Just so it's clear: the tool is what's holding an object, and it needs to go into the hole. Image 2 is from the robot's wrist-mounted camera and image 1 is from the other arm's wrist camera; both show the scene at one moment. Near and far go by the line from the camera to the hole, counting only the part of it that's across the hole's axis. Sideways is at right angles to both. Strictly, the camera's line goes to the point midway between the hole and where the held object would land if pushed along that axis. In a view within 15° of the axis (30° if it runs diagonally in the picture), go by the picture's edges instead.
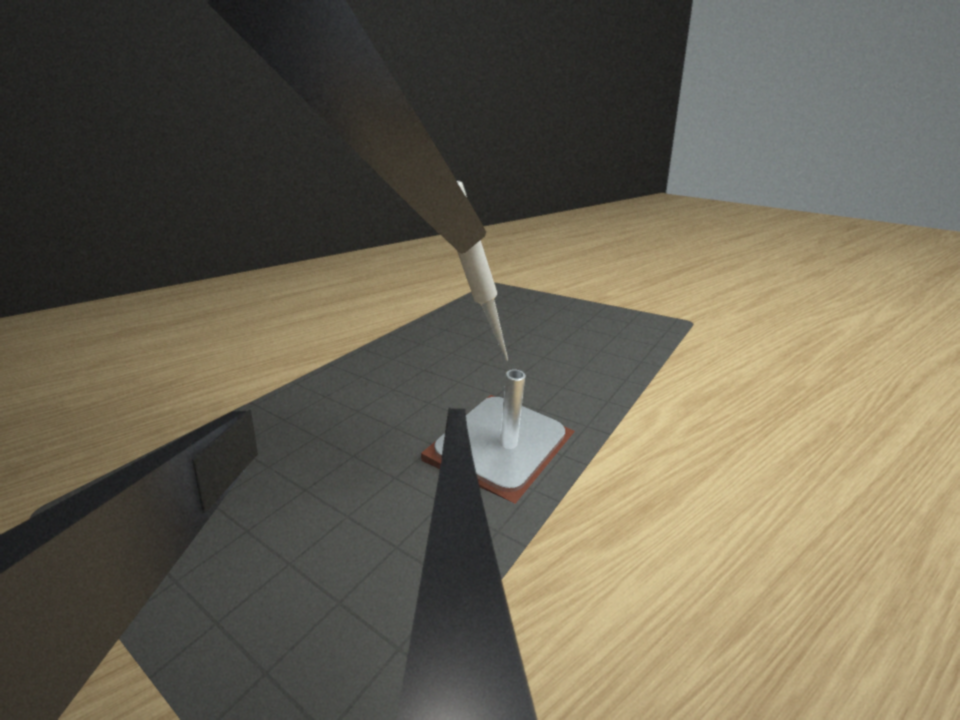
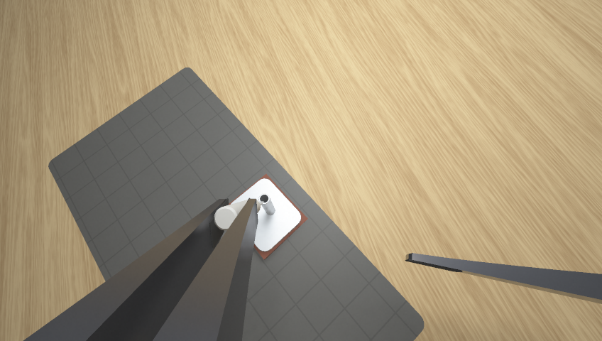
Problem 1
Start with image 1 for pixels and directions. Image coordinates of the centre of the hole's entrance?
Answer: (515, 374)
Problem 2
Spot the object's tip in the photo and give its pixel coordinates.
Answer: (506, 359)
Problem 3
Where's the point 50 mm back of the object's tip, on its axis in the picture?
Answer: (479, 278)
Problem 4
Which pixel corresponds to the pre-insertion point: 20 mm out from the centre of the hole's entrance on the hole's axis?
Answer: (518, 342)
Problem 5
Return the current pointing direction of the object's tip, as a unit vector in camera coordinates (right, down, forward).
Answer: [0.30, 0.80, 0.52]
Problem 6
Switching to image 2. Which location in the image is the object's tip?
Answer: (262, 202)
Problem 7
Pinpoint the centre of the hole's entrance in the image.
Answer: (264, 198)
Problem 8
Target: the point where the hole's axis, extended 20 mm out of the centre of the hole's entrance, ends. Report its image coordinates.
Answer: (260, 192)
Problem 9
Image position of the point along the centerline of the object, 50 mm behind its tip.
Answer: (248, 208)
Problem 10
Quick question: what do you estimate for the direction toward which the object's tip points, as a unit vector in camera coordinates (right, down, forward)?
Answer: [0.03, 0.05, 1.00]
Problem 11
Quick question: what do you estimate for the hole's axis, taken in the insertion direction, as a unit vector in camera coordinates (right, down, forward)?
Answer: [0.01, 0.39, 0.92]
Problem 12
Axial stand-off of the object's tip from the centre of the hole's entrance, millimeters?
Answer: 10.5 mm
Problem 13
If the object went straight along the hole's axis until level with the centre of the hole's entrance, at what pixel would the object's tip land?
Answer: (264, 205)
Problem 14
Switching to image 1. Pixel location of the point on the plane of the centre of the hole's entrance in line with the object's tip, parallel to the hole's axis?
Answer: (505, 376)
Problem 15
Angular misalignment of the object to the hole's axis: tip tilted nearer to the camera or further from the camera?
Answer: further
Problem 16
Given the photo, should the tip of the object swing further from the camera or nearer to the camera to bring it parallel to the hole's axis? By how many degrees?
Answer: nearer, 5°
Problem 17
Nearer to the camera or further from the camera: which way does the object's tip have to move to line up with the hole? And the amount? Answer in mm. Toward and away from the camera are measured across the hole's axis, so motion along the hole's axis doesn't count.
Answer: further, 2.8 mm
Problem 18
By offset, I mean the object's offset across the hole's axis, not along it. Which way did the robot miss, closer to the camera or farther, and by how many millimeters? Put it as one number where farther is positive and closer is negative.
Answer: -2.8 mm
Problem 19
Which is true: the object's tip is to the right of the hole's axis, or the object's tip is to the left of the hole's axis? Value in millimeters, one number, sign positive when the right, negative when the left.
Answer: -5.6
